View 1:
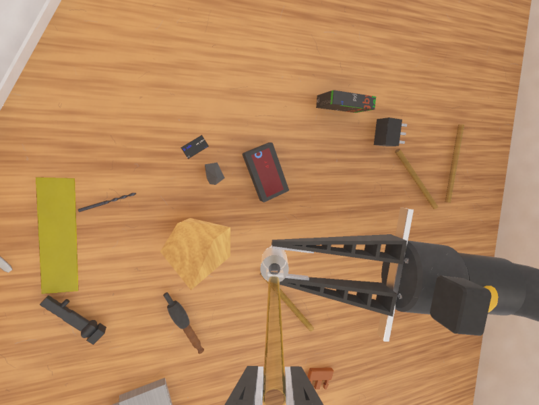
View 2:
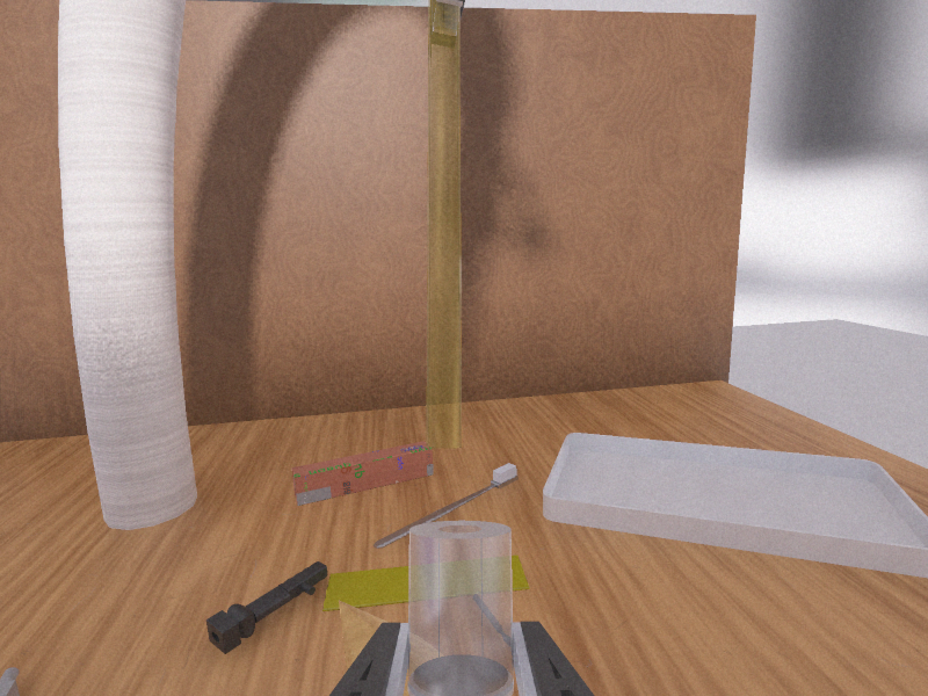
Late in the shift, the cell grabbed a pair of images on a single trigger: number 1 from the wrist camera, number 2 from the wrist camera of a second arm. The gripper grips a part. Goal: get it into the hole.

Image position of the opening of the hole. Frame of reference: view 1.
x=274, y=269
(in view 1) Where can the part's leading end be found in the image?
x=274, y=280
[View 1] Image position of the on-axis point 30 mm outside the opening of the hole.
x=274, y=281
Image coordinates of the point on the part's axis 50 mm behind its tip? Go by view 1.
x=274, y=308
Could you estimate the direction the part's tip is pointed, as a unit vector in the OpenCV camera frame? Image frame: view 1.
[0.01, -0.08, 1.00]
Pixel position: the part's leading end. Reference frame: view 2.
x=444, y=447
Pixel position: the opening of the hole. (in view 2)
x=460, y=528
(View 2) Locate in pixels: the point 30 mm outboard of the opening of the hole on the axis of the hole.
x=459, y=398
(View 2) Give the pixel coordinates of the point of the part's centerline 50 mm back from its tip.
x=444, y=245
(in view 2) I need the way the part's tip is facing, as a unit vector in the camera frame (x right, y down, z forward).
[0.01, 0.99, -0.16]
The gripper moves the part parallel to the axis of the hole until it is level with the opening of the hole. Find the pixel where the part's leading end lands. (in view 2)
x=444, y=529
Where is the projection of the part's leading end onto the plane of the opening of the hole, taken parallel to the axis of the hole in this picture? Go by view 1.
x=273, y=273
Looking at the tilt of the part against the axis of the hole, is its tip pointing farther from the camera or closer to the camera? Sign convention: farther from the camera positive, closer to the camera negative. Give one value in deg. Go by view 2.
0
